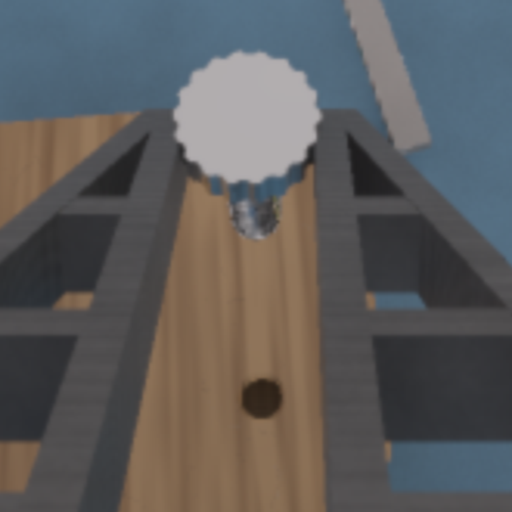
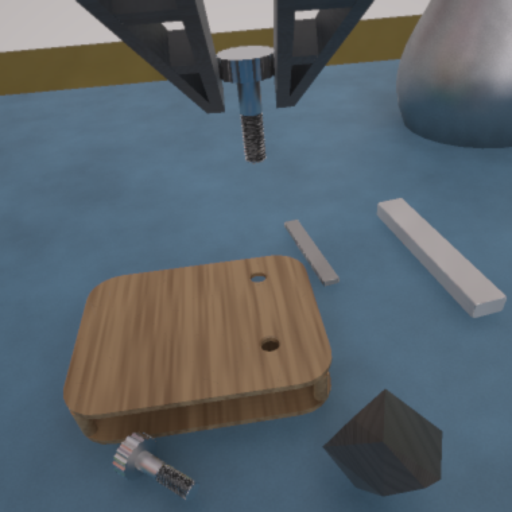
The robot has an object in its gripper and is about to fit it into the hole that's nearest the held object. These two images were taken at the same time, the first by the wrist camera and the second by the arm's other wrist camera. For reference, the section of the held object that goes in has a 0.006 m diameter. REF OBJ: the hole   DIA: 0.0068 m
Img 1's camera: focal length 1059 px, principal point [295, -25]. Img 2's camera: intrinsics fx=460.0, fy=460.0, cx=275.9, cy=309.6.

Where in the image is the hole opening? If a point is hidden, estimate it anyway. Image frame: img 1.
[261, 396]
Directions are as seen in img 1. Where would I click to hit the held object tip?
[255, 216]
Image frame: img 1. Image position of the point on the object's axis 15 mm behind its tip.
[251, 163]
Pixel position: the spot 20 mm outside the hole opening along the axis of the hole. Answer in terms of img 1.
[257, 368]
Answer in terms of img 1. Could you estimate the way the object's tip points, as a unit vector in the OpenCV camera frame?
[0.00, 0.56, 0.83]
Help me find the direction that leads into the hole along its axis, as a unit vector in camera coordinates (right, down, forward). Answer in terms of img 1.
[0.00, 0.55, 0.84]
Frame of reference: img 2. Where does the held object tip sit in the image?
[255, 159]
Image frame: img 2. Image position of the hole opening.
[270, 343]
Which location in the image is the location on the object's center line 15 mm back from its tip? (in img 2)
[250, 102]
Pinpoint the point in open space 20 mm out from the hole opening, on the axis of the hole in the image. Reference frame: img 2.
[265, 301]
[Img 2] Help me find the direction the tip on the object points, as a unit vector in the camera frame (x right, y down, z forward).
[0.06, 0.76, 0.65]
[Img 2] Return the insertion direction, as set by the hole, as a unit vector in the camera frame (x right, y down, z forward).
[0.06, 0.74, 0.67]
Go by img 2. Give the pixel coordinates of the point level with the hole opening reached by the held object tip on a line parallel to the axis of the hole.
[272, 330]
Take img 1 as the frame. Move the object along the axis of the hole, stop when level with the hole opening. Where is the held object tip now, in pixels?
[268, 356]
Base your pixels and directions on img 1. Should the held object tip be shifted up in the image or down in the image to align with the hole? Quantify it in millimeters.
6.5 mm down
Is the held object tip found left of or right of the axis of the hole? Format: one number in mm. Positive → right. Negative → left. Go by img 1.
1.0
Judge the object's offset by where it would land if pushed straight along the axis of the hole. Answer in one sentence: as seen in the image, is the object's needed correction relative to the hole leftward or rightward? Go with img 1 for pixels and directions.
Its needed correction is leftward.
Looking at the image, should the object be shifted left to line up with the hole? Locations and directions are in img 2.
Yes
